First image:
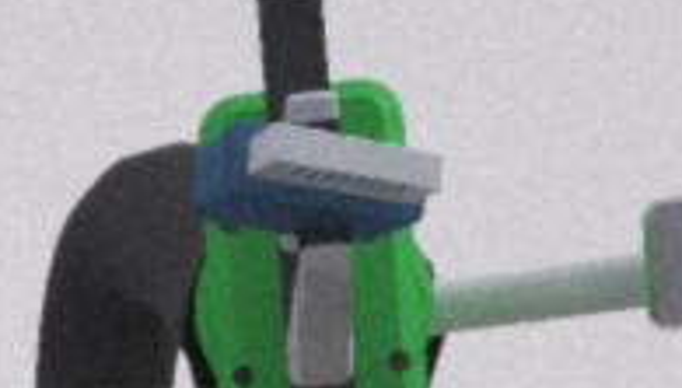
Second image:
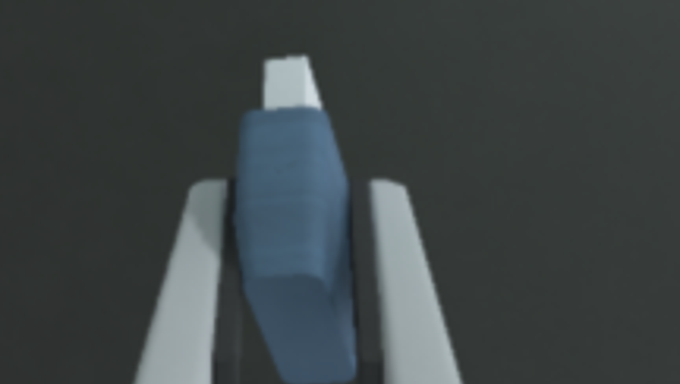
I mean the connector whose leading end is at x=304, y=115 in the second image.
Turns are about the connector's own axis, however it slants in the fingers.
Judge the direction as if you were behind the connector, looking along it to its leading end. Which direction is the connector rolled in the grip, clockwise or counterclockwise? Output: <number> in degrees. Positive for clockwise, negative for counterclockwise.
-11
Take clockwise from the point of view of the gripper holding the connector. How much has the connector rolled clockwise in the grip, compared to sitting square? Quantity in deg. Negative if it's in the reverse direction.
-11
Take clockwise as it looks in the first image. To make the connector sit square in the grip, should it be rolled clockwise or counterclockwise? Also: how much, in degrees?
counterclockwise, 11 degrees
